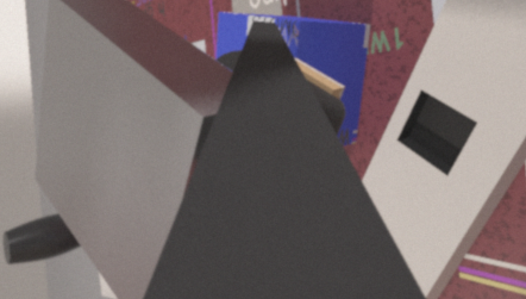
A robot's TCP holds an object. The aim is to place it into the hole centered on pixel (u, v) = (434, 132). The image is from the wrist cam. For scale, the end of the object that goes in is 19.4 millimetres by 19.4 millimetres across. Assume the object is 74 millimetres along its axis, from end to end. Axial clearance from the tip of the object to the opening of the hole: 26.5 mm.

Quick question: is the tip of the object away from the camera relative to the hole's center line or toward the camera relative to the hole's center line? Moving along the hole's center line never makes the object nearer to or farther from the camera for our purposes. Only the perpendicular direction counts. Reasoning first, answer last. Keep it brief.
Tip at (317, 97), hole at (434, 132)
Gap along the axis ≈ 26.5 mm
Pushed straight in, it lands at (367, 91)
Its miss has a component of 57.0 px away from the camera
Scale that way ≈ 2.63 px/mm
Offset = 57.0 / 2.63 = 21.7 mm
Final answer: Away

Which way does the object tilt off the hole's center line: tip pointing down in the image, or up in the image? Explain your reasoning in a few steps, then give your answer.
Tip at (317, 97)
50 mm back along its center line: (194, 130)
If it were straight, that would be at (178, 113)
The difference has a component of 20.3 px down in the image
At about 4.22 px/mm, that's 20.3 / 4.22 = 4.8 mm
Its back end leans asin(4.8 / 50) = 6° that way, so its tip points up in the image
Final answer: Up

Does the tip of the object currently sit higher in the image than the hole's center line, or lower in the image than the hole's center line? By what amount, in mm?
17.1 mm higher

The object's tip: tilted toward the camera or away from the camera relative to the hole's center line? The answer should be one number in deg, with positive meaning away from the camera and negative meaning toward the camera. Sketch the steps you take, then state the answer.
If it were straight, the object would be seen about 42° from end-on
It's seen about 36° from end-on
Its back end leans 42 - 36 = 6° toward the camera, so its tip points away from the camera
Final answer: 6

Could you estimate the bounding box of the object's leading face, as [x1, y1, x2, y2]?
[293, 66, 343, 128]

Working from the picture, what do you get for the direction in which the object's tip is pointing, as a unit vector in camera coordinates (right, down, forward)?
[0.67, -0.13, 0.73]

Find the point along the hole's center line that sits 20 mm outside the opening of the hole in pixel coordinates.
(399, 141)

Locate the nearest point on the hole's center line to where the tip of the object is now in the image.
(386, 144)

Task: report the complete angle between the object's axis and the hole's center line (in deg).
8
